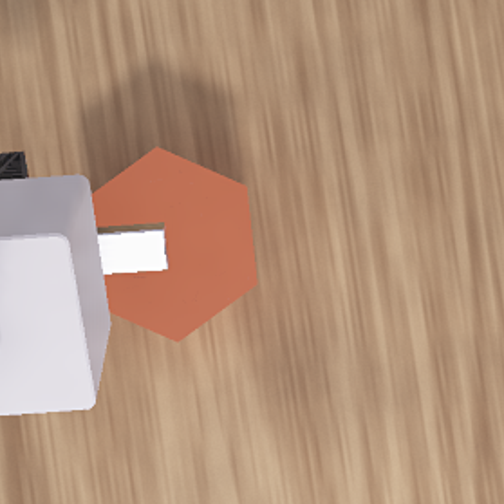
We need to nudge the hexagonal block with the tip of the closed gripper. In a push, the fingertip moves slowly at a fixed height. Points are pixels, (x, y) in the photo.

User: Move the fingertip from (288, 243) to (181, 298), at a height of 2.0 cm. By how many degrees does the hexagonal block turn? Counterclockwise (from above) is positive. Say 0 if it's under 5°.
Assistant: -43
